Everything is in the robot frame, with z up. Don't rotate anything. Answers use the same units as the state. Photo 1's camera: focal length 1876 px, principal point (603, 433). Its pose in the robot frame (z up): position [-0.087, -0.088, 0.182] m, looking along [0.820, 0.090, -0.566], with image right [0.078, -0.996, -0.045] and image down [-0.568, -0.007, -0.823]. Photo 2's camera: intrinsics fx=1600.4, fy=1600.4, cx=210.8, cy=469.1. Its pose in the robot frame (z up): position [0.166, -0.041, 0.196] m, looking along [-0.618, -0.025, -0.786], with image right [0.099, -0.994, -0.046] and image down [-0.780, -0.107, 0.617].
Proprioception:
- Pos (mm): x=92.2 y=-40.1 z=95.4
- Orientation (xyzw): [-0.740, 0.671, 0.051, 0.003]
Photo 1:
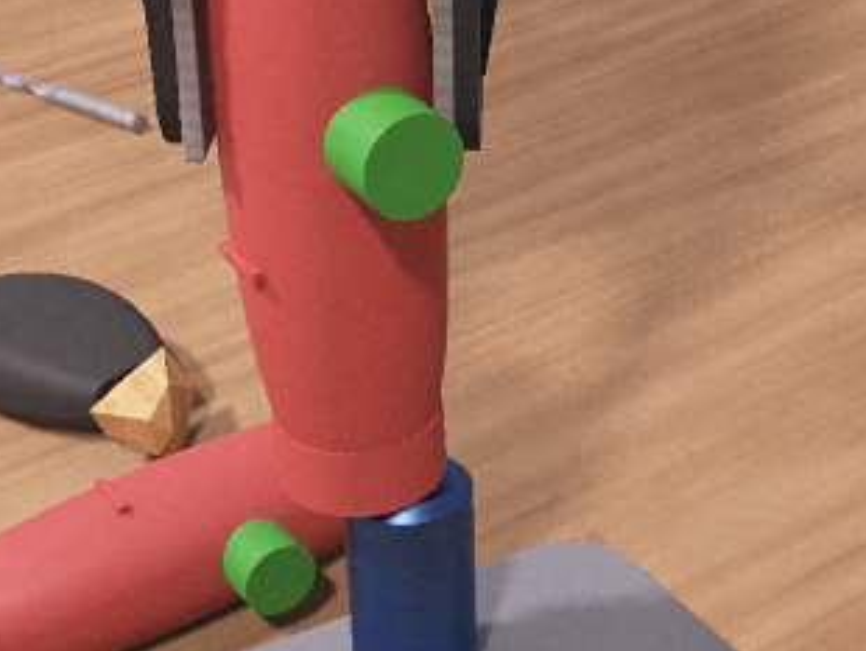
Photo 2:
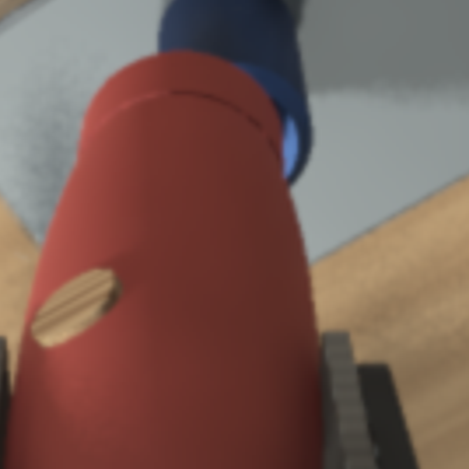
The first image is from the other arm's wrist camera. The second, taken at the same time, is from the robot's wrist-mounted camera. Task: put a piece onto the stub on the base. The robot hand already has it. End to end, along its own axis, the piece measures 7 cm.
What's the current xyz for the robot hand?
x=92.2 y=-40.1 z=95.4

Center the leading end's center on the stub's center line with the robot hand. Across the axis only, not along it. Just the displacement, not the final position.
x=0.1 y=-5.2 z=-0.3
